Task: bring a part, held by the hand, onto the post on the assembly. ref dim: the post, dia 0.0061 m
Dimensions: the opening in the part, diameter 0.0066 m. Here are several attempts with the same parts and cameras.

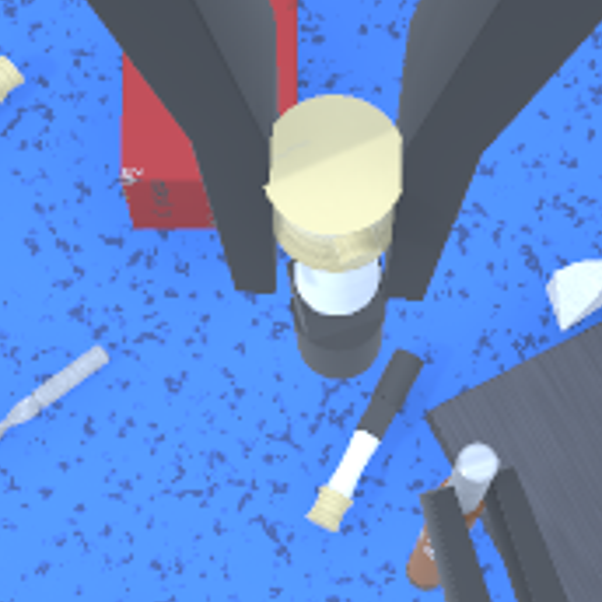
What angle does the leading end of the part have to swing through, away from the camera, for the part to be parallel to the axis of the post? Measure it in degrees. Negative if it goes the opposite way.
-8.3
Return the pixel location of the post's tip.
x=478, y=461
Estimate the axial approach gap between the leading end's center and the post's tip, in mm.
27.4 mm

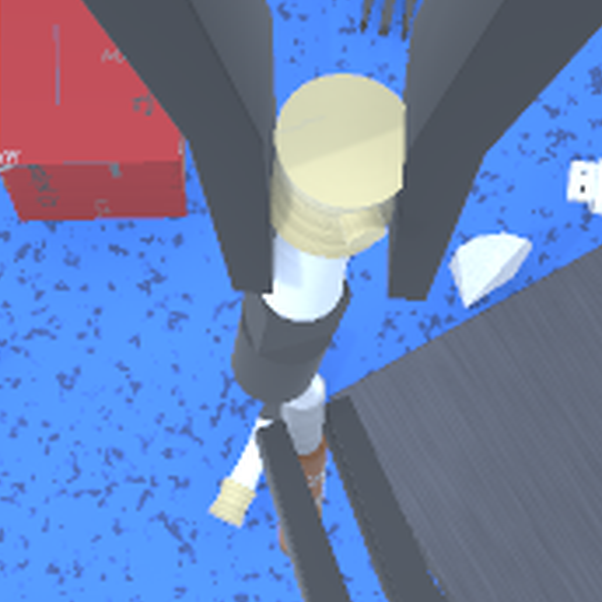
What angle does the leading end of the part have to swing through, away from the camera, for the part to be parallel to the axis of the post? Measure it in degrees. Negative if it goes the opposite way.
-4.7
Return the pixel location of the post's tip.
x=303, y=387
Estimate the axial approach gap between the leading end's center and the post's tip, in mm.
8.2 mm

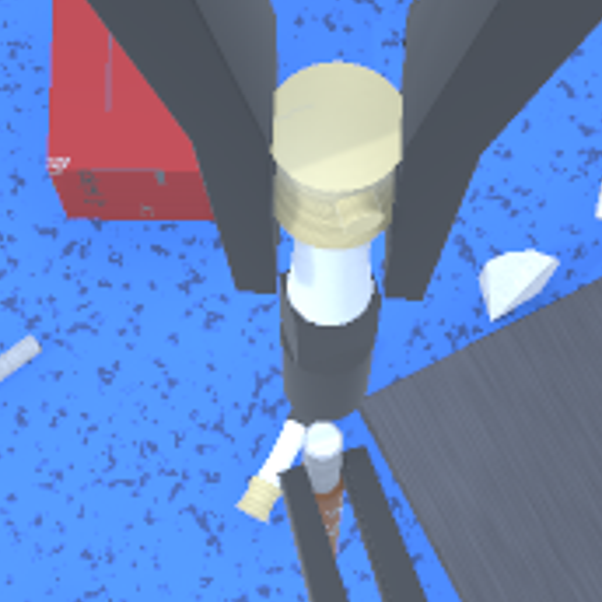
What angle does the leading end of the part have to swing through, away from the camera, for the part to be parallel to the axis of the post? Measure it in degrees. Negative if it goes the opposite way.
0.0
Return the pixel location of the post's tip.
x=322, y=439
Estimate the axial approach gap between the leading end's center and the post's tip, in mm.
27.3 mm

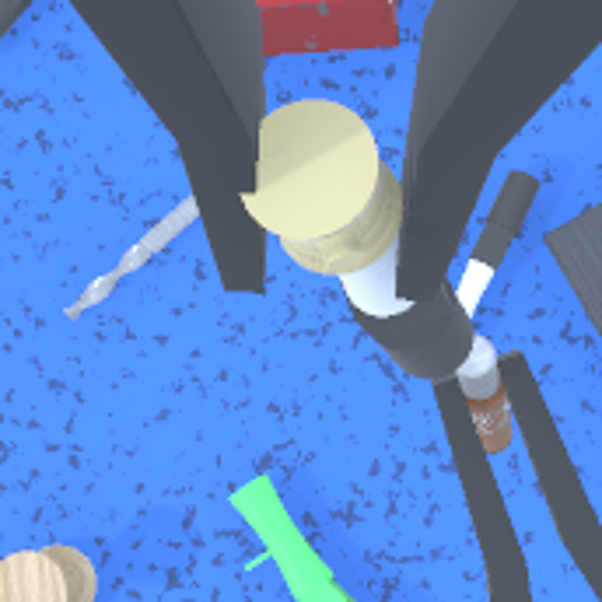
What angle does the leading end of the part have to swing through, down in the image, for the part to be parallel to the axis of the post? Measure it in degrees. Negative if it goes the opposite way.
-1.3
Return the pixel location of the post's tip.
x=473, y=355
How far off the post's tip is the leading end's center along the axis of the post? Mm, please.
Can't tell exactly from nearly end-on: roughly 3 to 22 mm. A side view would settle it.

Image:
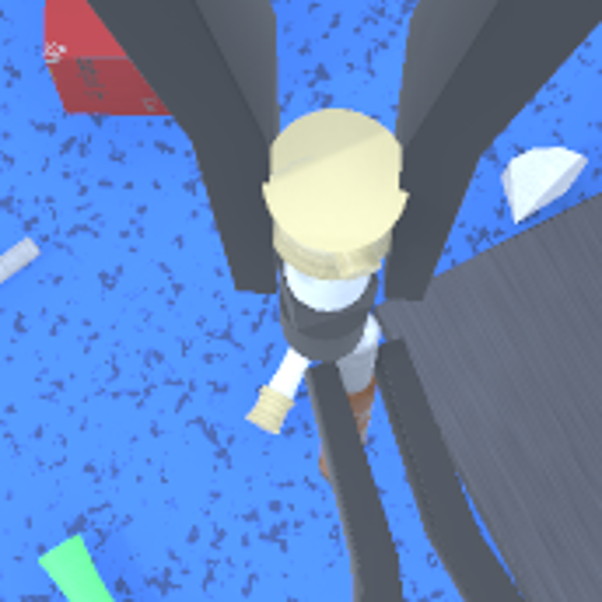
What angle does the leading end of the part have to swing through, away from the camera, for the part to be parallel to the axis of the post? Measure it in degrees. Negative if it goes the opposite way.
-7.8
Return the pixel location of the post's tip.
x=357, y=330
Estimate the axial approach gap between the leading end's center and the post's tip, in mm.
3.7 mm

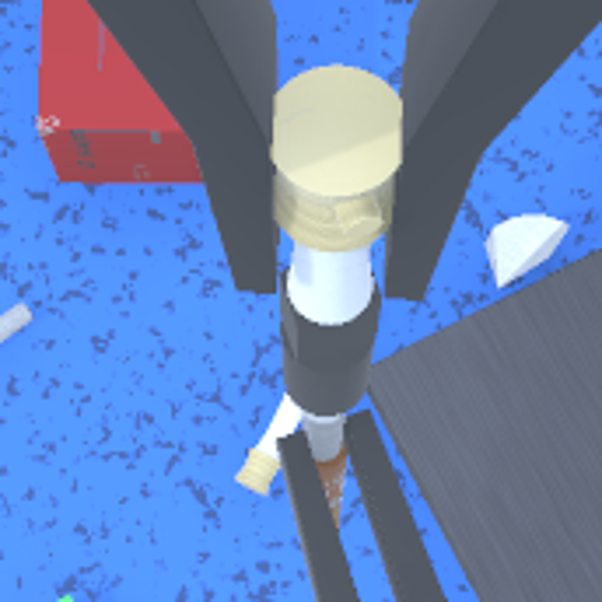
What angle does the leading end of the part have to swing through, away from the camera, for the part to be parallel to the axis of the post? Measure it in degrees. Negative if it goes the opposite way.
+0.1
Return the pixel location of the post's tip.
x=324, y=402
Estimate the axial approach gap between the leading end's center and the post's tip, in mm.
12.2 mm

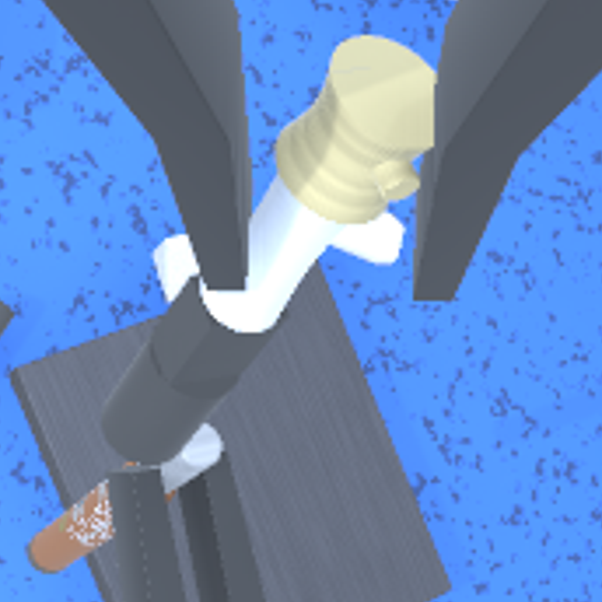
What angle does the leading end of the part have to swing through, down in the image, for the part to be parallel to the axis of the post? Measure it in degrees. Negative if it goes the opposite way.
-12.4
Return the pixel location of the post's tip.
x=201, y=443
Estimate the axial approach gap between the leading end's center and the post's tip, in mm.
3.3 mm
